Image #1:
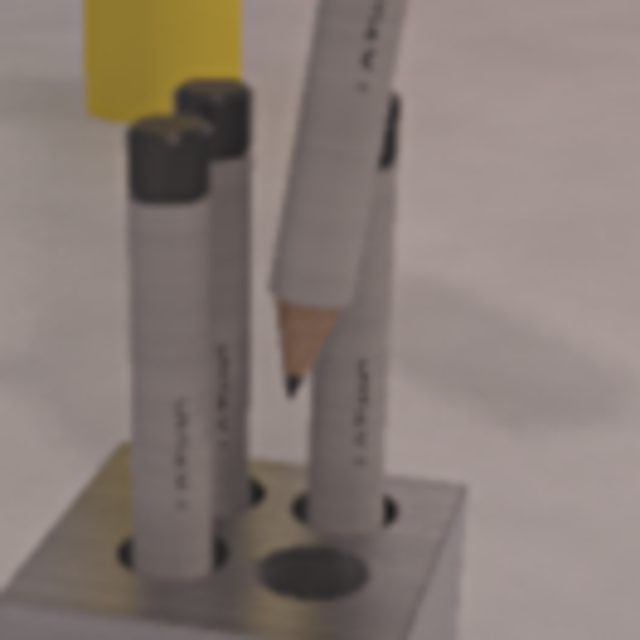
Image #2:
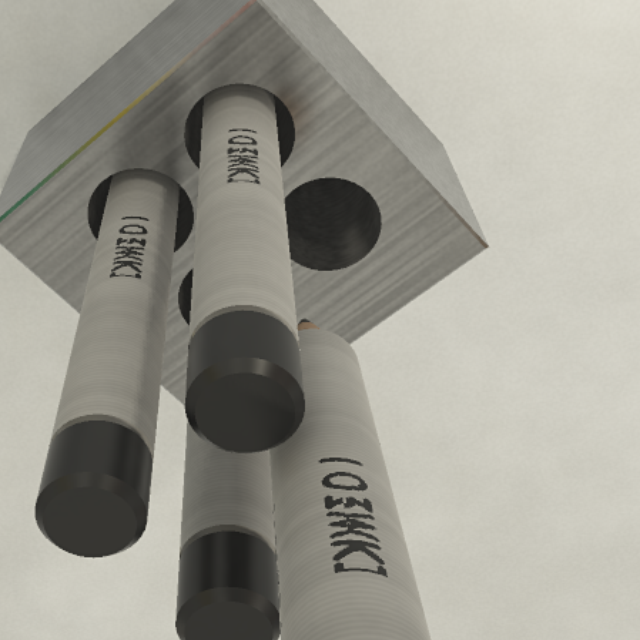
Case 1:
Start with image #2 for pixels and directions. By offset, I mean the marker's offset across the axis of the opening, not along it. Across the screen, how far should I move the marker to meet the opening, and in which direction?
5.4 mm to the right

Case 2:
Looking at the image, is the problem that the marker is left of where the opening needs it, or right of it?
It's left of it.

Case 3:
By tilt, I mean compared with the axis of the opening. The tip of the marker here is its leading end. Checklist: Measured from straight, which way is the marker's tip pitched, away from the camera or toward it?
The tip is pitched 11° away from the camera.

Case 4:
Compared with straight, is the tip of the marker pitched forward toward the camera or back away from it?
The tip is pitched back away from the camera.
